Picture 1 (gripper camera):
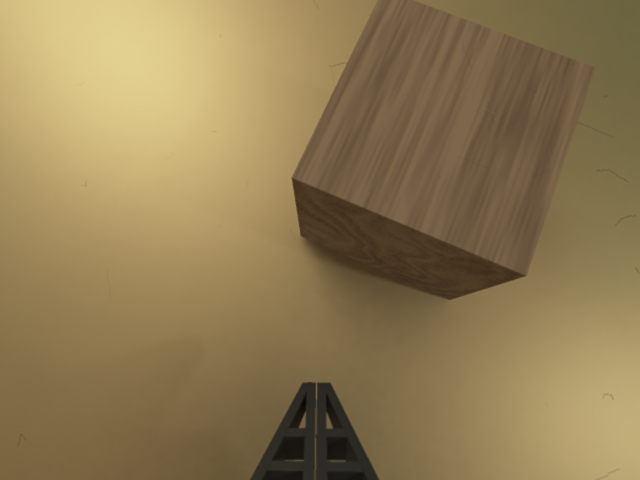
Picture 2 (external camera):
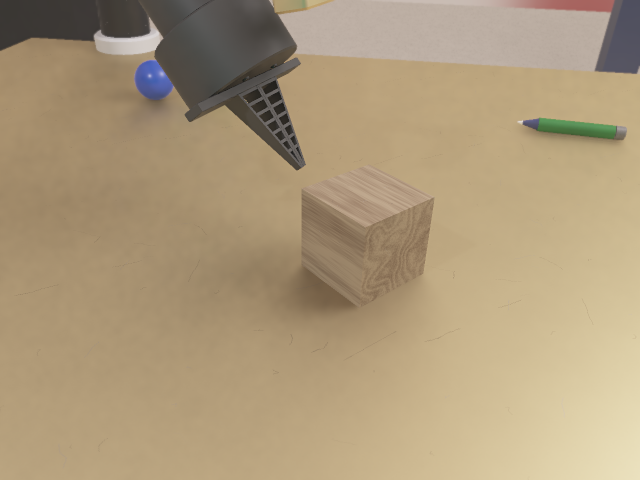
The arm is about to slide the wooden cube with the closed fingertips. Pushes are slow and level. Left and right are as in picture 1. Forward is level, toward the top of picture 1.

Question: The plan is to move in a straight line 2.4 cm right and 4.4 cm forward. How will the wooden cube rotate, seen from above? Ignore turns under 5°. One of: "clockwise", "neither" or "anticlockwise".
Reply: neither

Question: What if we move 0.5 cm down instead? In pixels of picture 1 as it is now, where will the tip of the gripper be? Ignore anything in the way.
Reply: [316, 387]

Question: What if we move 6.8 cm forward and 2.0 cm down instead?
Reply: [316, 155]
